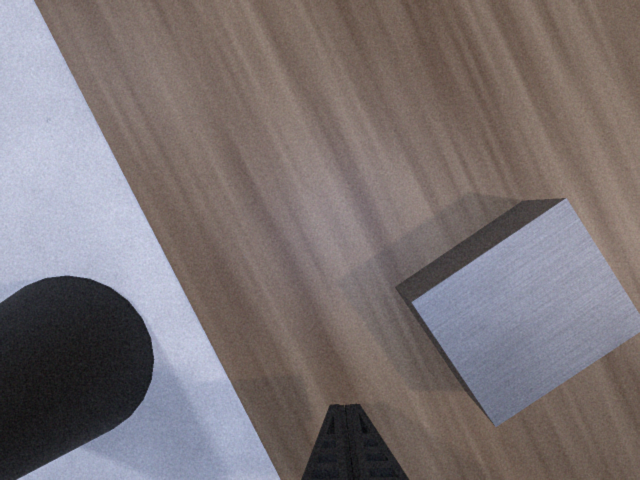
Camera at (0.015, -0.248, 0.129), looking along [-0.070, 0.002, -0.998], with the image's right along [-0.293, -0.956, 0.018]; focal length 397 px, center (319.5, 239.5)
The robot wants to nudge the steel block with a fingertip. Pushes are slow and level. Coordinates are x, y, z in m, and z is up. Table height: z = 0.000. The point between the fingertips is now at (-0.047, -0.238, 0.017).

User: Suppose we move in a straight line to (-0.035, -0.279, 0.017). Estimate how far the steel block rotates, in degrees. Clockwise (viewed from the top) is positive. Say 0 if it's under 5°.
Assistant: 0

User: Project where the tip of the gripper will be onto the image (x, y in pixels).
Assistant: (467, 346)

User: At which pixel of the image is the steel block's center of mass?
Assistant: (510, 305)

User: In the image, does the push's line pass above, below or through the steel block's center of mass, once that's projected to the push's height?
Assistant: Through it
